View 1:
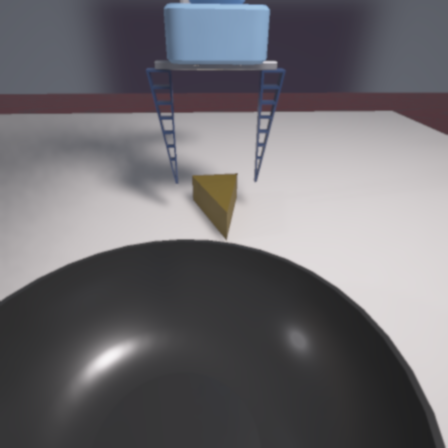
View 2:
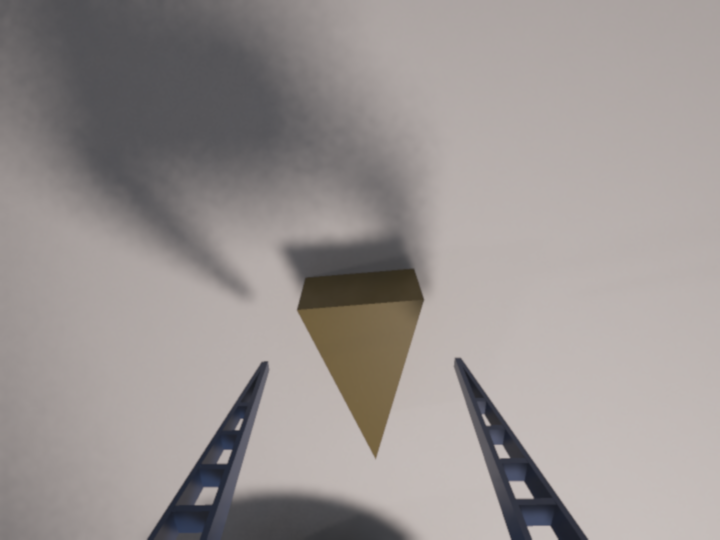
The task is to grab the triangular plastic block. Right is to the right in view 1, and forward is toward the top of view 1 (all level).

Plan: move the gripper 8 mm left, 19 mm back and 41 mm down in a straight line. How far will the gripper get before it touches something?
About 37 mm
